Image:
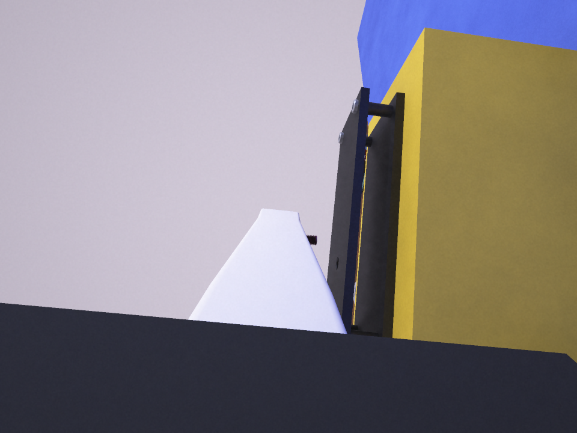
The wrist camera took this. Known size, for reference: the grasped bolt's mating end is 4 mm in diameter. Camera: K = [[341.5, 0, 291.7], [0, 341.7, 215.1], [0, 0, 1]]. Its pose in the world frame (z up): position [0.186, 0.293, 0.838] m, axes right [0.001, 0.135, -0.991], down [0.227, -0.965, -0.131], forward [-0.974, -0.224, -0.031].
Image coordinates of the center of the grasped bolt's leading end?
(316, 240)
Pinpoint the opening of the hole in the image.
(337, 263)
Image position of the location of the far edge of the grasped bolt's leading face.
(315, 240)
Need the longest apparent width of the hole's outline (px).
12 px
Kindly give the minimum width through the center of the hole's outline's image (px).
2 px
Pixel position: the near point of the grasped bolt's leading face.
(317, 240)
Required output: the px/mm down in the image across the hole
2.5
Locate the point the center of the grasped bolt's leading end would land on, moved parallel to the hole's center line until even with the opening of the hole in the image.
(341, 243)
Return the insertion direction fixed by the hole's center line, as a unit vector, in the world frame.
[0.00, 0.00, -1.00]
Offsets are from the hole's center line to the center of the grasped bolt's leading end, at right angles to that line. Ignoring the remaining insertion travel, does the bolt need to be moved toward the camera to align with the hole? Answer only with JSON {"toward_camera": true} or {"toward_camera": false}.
{"toward_camera": false}
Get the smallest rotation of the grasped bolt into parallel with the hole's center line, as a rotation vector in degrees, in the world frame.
[-3, -3, 0]
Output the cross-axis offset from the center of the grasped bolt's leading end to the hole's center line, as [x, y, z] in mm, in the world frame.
[-0.9, -8.7, 0.0]
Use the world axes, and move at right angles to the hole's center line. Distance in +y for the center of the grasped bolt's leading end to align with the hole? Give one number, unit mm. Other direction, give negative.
-8.7
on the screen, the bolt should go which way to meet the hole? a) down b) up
a
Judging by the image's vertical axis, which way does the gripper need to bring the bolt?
Down
